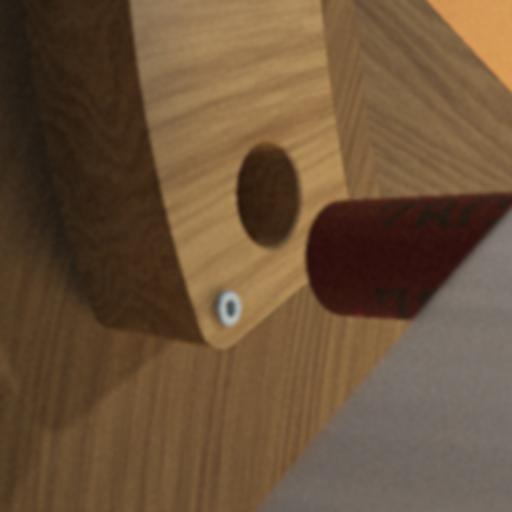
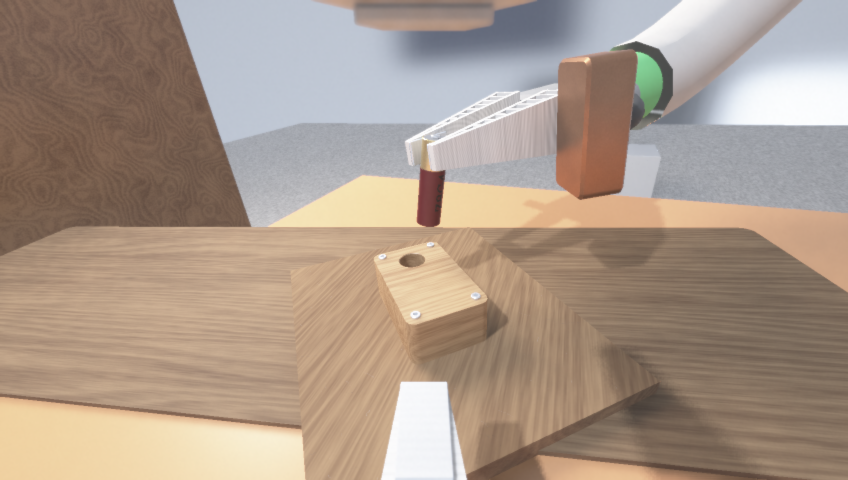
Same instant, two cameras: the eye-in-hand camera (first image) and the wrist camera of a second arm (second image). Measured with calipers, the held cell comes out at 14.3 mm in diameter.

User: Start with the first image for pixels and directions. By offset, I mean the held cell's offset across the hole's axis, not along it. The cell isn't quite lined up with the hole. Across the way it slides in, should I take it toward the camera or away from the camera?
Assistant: away
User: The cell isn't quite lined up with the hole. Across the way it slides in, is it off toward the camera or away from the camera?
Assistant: toward
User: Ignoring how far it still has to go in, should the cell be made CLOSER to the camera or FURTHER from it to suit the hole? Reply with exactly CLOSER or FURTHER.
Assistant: FURTHER
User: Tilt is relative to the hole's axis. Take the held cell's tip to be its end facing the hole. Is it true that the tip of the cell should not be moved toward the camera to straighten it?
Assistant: No
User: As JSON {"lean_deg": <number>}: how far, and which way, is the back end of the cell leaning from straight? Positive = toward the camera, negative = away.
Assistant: {"lean_deg": 8.3}
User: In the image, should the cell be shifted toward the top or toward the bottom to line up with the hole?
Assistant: Toward the top
